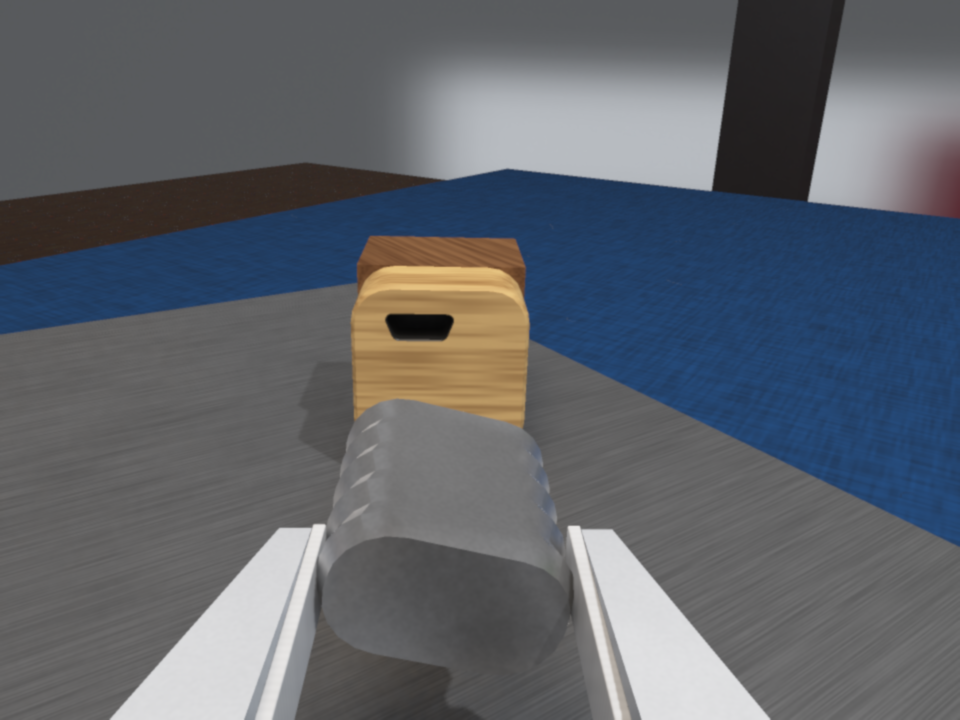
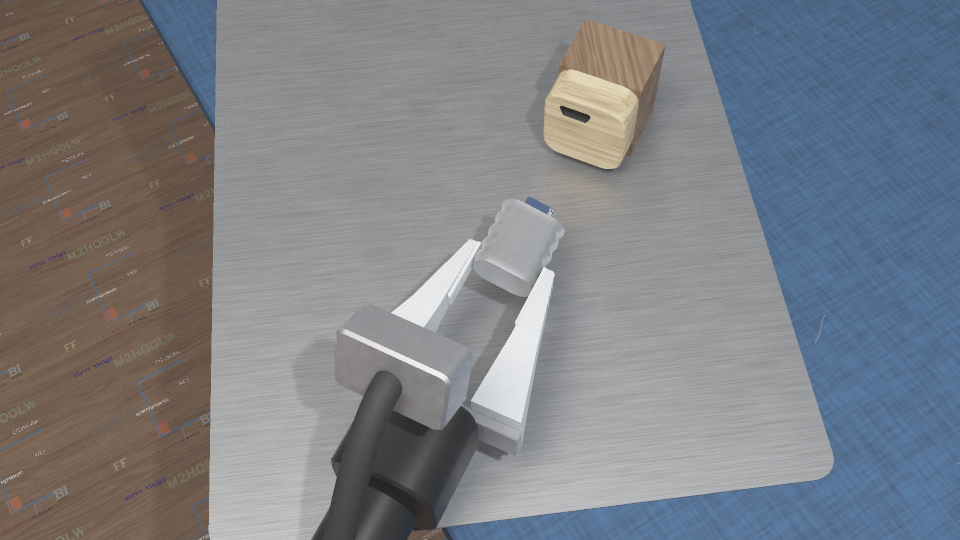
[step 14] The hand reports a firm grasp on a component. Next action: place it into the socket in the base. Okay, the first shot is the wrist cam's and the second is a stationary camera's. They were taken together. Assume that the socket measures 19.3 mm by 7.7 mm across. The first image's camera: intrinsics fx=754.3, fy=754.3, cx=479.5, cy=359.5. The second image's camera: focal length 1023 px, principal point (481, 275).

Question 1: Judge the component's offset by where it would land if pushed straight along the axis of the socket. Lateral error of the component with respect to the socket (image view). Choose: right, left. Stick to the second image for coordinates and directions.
Right
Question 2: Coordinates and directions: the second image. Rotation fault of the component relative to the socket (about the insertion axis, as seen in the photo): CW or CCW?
CW
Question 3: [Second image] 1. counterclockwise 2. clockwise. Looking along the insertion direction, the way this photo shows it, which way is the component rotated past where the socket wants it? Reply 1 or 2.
2
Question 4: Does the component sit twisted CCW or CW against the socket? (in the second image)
It sits twisted 14° CW.
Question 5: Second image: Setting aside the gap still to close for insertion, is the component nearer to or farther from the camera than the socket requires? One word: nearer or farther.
nearer
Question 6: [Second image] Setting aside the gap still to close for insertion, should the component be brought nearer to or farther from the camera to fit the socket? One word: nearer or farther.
farther
